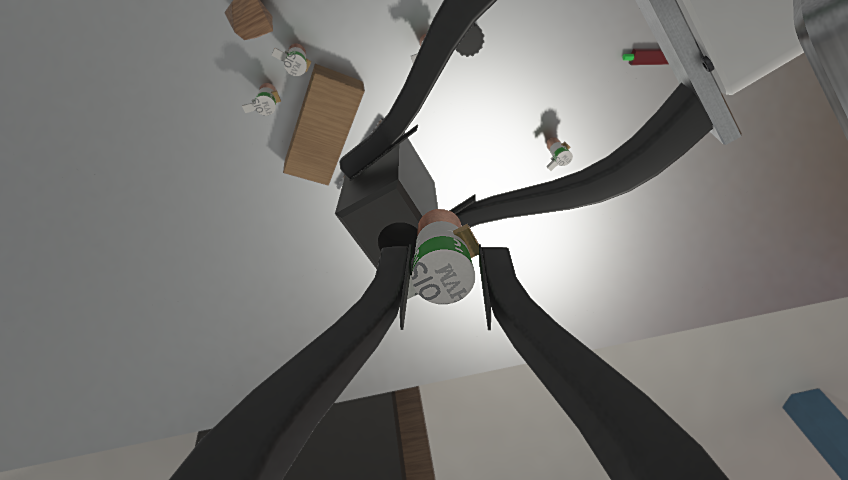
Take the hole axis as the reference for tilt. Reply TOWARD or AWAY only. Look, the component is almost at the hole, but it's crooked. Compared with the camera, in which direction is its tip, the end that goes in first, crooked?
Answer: AWAY
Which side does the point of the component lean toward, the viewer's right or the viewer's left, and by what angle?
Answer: The viewer's right, 2°
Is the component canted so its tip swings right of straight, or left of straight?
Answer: Right
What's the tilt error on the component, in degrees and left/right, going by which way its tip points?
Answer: 2° right
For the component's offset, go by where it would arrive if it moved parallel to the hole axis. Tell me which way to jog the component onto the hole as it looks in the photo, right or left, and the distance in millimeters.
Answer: Left, 14 millimeters
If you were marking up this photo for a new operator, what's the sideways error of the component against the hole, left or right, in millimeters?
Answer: Right, 14 mm
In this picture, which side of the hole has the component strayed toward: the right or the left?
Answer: It has strayed toward the right.
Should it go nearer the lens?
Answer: No
